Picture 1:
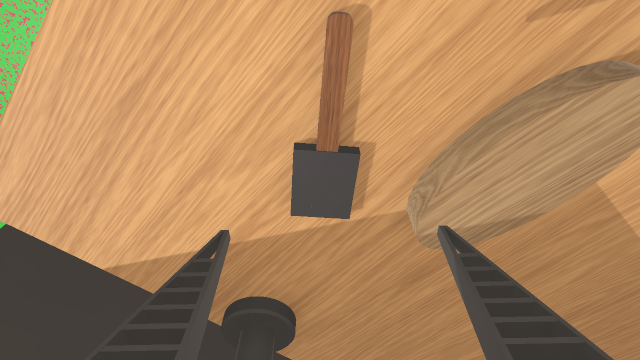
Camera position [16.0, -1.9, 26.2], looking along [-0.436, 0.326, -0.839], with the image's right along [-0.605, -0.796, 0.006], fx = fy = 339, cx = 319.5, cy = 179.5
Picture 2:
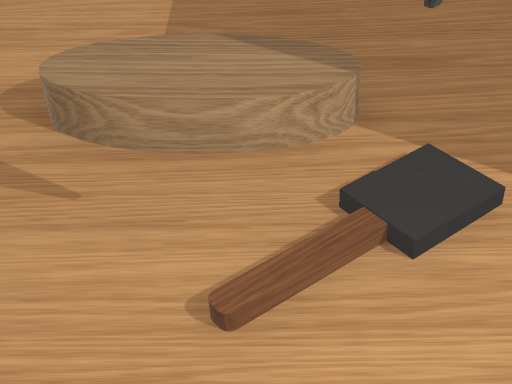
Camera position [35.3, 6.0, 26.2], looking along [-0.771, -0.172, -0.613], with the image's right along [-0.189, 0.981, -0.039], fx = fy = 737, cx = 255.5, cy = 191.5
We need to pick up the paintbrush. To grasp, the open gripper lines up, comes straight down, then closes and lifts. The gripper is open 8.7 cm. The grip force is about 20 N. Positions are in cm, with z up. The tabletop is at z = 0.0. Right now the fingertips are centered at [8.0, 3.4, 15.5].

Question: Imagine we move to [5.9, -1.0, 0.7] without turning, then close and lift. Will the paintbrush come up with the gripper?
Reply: No.

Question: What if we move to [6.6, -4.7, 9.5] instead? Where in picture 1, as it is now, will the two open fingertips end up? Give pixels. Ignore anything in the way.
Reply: [389, 97] and [562, 93]

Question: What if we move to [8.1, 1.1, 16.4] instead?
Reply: [266, 221] and [501, 216]

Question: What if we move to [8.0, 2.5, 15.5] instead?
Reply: [246, 223] and [459, 219]

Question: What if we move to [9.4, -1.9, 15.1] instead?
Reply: [309, 134] and [552, 129]

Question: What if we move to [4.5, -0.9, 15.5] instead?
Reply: [361, 238] and [568, 233]

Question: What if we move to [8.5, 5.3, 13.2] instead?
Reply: [204, 214] and [383, 210]

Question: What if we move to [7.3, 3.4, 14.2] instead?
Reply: [246, 224] and [436, 220]

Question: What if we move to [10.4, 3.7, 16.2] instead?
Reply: [176, 212] and [408, 207]
